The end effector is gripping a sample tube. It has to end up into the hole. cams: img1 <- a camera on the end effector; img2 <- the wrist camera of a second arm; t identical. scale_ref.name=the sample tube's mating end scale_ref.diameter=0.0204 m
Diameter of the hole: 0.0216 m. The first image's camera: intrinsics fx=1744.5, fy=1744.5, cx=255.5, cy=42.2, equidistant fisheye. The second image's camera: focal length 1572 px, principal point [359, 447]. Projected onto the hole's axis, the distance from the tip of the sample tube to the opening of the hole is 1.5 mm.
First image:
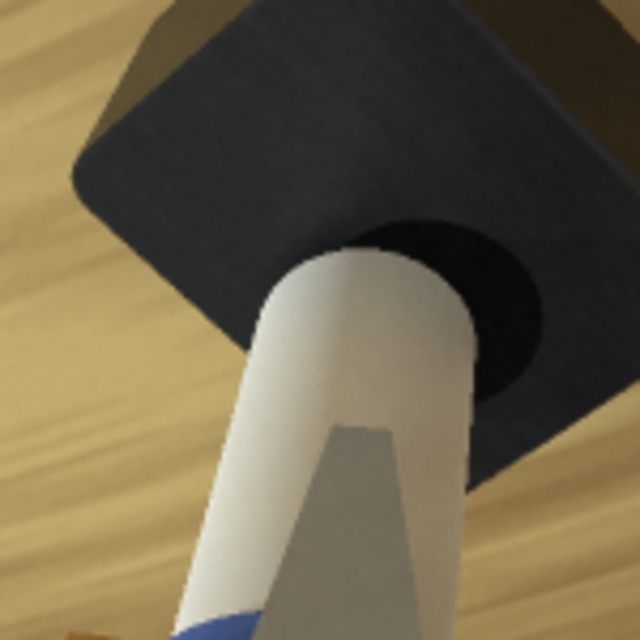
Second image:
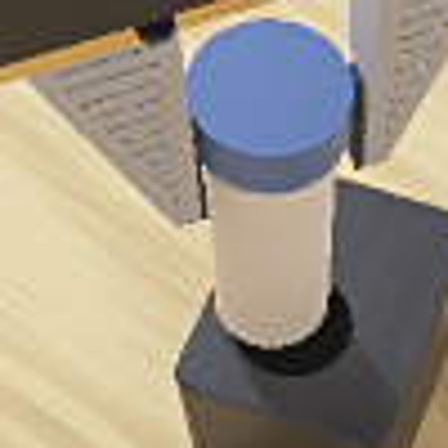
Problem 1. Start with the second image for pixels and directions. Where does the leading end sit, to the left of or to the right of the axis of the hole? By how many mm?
Left, 3.4 mm
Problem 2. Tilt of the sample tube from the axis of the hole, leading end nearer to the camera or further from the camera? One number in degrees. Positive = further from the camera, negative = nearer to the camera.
1
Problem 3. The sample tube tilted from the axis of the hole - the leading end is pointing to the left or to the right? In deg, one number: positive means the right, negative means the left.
-3
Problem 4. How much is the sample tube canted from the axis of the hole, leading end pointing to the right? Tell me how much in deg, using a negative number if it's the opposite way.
-3
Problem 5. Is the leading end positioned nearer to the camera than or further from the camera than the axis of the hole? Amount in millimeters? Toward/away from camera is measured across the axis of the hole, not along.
Further, 4.7 mm
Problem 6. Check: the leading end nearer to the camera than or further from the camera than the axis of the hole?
Further
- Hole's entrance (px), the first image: [428, 318]
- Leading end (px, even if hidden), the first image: [367, 338]
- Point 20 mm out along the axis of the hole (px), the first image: [404, 450]
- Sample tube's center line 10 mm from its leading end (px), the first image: [356, 398]
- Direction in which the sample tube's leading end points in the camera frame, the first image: [0.14, -0.39, 0.91]
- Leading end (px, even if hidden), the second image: [271, 299]
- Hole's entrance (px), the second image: [293, 324]
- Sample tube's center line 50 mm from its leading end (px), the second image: [269, 136]
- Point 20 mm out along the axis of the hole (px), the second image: [287, 265]
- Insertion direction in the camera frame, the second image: [0.01, 0.43, 0.90]
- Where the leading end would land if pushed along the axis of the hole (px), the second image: [271, 304]
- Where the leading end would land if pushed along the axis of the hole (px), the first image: [369, 329]
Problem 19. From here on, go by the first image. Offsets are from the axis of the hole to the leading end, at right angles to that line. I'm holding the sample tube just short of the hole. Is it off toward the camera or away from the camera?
It's off away from the camera.
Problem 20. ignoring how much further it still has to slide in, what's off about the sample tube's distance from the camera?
it's too far
